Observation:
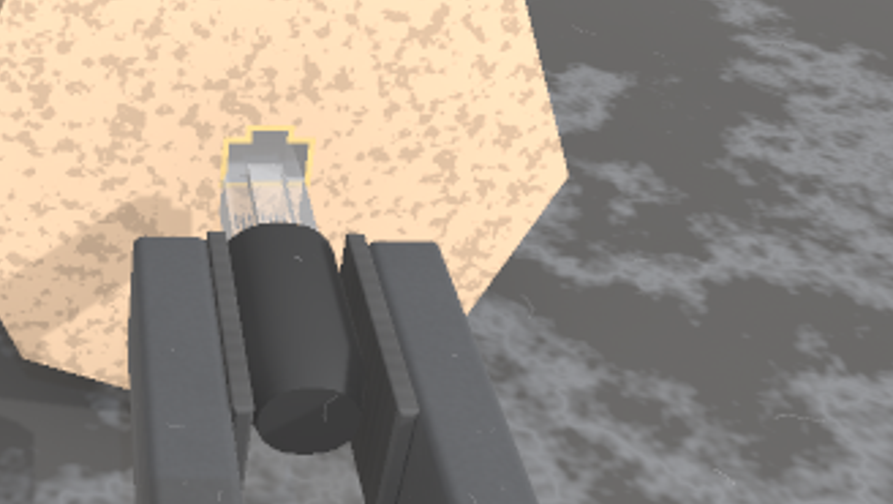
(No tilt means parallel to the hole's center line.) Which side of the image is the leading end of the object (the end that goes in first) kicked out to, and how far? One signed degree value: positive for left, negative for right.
-3°
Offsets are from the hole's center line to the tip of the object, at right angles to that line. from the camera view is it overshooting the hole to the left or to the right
to the left
